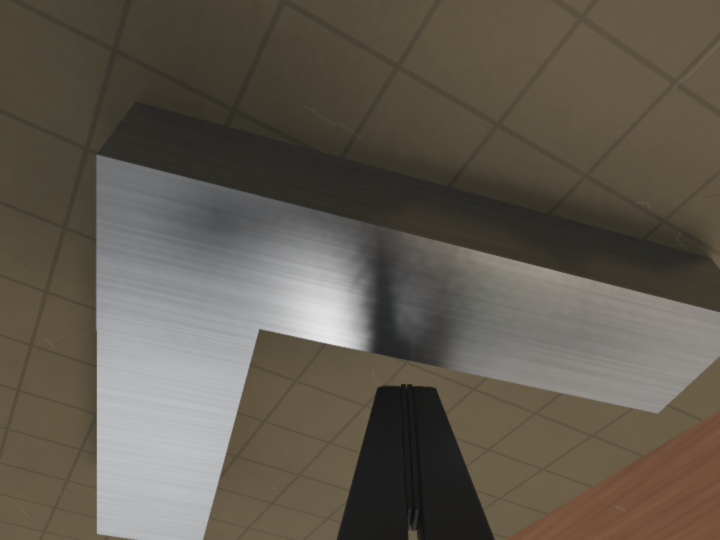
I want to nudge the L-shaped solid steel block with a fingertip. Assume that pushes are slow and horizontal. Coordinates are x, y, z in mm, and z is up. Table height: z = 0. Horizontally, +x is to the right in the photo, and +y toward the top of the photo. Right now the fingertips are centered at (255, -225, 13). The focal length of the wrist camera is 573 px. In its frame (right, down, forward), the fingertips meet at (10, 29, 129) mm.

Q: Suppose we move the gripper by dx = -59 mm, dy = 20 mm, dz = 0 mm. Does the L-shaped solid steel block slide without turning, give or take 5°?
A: Yes

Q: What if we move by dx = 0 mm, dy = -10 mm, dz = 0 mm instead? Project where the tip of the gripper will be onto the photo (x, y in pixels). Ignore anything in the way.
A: (403, 421)
